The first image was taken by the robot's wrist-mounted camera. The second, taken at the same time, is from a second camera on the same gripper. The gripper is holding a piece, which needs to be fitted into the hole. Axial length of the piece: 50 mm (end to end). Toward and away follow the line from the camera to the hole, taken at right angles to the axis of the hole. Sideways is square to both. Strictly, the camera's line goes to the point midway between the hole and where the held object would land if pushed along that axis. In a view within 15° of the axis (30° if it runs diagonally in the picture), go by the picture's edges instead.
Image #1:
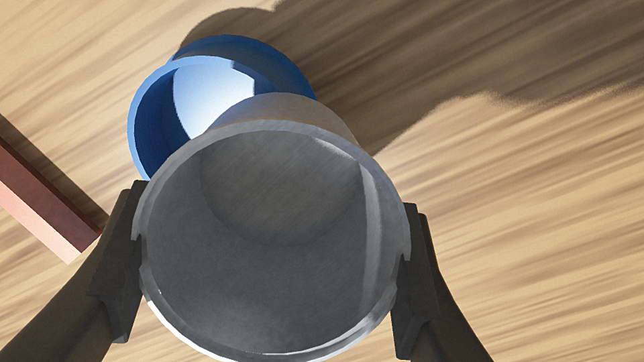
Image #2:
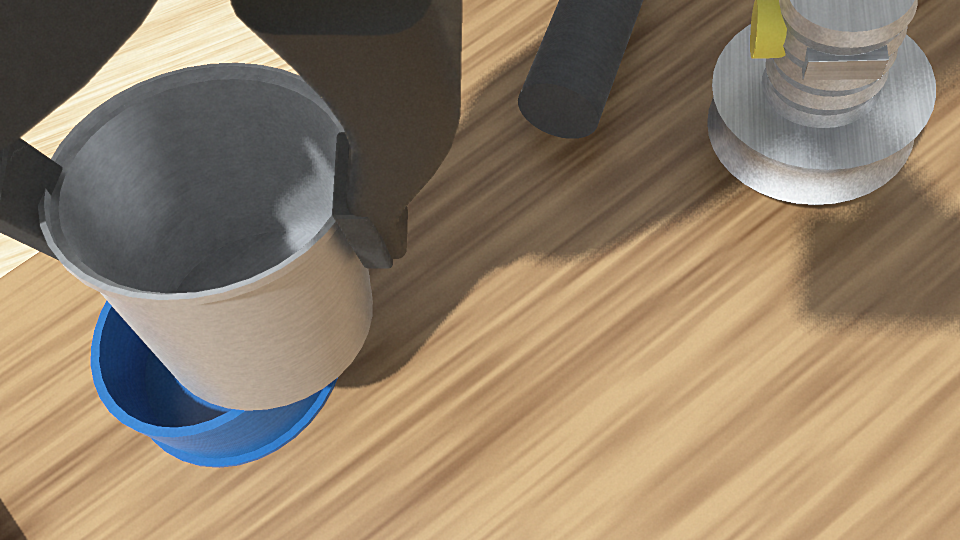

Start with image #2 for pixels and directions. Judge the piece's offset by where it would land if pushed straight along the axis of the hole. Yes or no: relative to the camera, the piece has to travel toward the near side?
No
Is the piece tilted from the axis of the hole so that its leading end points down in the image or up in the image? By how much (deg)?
down, 12°
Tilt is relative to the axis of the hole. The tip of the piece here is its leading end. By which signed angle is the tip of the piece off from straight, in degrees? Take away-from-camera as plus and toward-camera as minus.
+3°
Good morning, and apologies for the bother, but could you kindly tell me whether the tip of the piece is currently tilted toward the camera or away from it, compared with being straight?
Away
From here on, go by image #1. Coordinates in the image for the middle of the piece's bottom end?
[280, 174]
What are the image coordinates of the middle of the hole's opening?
[214, 148]
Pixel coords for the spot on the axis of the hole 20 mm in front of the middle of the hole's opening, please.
[189, 175]
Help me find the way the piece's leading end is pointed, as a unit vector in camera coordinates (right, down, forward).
[-0.05, -0.34, 0.94]
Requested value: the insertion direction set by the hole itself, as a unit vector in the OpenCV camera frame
[0.14, -0.43, 0.89]
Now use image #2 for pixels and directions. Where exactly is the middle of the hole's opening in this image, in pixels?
[196, 323]
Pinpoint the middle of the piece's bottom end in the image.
[268, 313]
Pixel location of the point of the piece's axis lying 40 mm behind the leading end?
[218, 203]
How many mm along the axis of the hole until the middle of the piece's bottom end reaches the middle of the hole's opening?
6.8 mm
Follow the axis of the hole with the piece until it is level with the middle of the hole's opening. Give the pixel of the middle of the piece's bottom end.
[280, 324]
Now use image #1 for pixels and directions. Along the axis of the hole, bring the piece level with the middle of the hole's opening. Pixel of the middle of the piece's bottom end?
[284, 165]
